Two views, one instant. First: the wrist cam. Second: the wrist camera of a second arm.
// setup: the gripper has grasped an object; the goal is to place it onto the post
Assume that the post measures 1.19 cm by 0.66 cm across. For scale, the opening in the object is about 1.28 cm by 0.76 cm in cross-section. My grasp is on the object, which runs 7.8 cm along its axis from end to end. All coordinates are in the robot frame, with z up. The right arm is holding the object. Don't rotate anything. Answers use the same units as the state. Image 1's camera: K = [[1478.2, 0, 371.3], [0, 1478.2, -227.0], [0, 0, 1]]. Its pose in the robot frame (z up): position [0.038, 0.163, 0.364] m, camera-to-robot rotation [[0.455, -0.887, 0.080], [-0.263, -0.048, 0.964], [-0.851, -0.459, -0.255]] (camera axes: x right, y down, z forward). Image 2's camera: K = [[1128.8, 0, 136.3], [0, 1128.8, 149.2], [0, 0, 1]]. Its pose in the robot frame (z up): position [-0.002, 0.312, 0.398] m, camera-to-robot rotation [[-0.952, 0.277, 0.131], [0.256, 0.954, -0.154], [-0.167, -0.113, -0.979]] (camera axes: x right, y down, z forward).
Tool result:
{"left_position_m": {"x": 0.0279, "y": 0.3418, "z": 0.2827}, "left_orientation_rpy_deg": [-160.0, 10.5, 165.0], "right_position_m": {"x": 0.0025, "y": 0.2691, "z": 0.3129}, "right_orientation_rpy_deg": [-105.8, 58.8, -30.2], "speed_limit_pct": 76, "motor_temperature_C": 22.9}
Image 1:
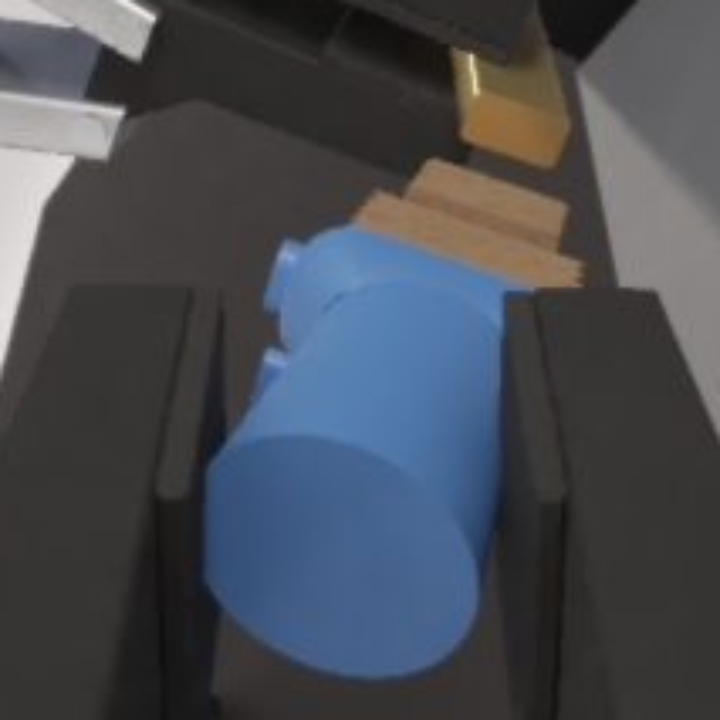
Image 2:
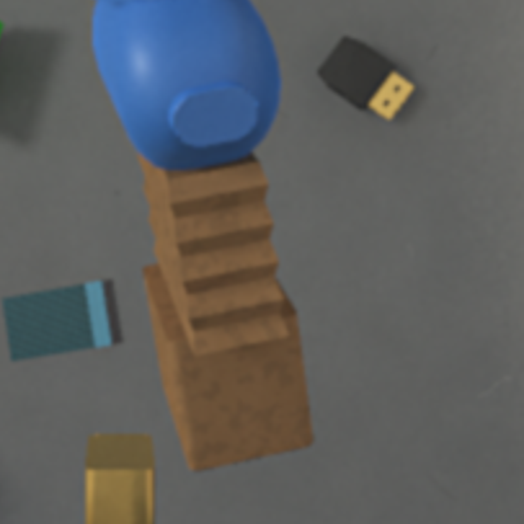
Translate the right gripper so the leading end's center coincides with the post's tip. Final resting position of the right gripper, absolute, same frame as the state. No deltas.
{"x": 0.0142, "y": 0.2698, "z": 0.3146}
